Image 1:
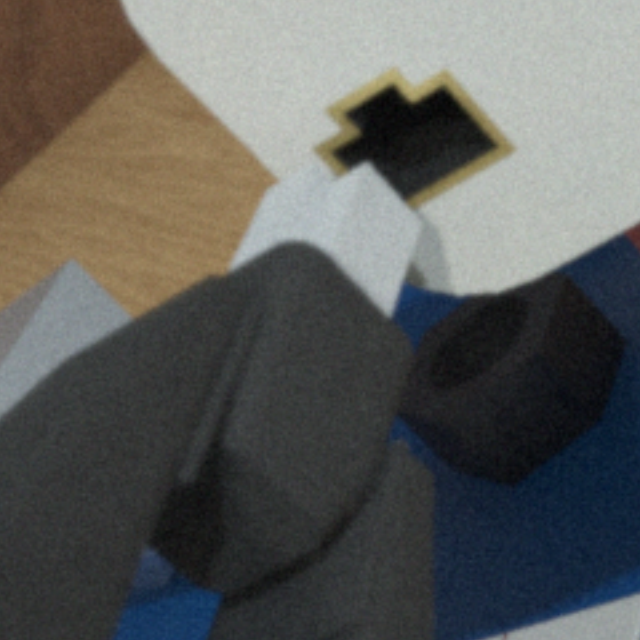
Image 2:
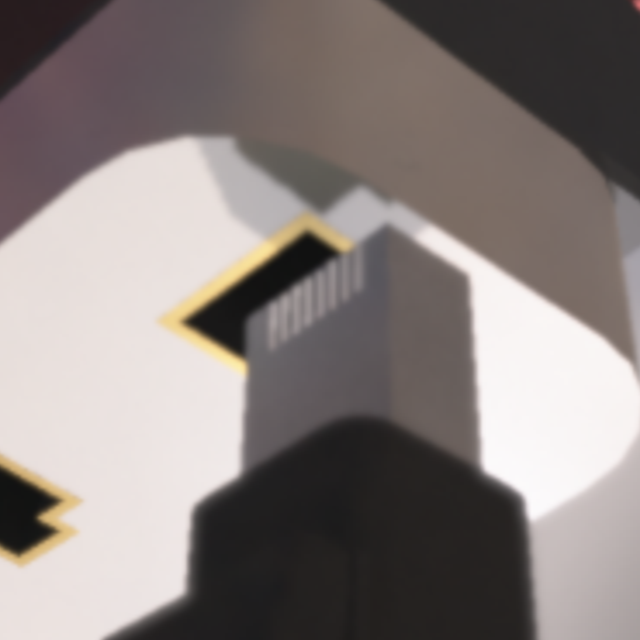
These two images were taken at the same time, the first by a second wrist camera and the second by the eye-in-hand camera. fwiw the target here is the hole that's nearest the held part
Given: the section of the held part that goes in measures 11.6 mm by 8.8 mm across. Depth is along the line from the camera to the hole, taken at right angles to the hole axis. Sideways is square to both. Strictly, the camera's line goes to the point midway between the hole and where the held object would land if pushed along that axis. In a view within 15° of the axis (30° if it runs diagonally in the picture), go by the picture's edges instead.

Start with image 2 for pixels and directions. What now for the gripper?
Swing the held part's tail end 2° toward the viewer, pivoting on its leading end. Move the held part 4.4 mm to the left and 5.8 mm away from the viewer. Then slide it straight in.

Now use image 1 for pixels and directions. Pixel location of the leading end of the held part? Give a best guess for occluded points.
x=339, y=224

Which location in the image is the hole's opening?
x=414, y=149

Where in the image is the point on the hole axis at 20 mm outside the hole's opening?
x=367, y=296

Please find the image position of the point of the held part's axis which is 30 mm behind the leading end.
x=242, y=462

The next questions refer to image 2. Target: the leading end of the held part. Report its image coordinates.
x=358, y=294

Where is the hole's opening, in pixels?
x=283, y=303

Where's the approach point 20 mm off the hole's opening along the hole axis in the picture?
x=266, y=564

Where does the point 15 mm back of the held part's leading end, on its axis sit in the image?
x=358, y=505

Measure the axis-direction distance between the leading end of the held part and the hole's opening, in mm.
4.5 mm

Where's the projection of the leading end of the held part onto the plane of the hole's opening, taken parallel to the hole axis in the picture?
x=359, y=241

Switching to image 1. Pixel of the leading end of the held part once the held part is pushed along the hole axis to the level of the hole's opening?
x=350, y=193
